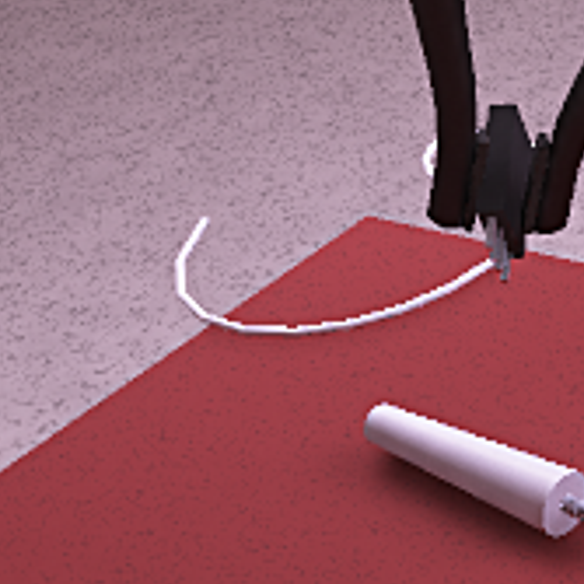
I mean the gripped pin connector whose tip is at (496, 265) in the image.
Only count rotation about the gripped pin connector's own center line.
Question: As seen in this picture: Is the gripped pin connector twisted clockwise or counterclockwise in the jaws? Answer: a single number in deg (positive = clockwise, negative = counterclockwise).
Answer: -22
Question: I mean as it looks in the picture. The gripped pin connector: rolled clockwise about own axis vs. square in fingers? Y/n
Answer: No
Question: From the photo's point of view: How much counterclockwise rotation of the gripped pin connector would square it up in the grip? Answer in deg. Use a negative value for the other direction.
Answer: -22
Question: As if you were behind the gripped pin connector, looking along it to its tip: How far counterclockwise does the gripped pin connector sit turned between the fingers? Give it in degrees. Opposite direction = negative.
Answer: -22
